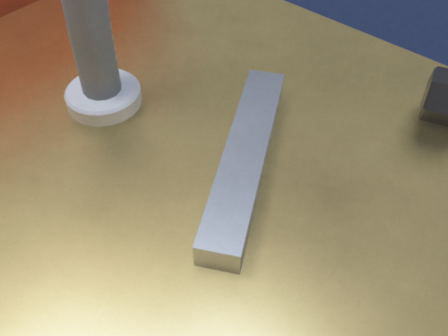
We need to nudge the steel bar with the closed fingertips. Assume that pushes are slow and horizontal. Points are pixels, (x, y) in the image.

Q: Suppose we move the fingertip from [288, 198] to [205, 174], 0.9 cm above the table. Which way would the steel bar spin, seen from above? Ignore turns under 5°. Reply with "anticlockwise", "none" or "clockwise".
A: clockwise
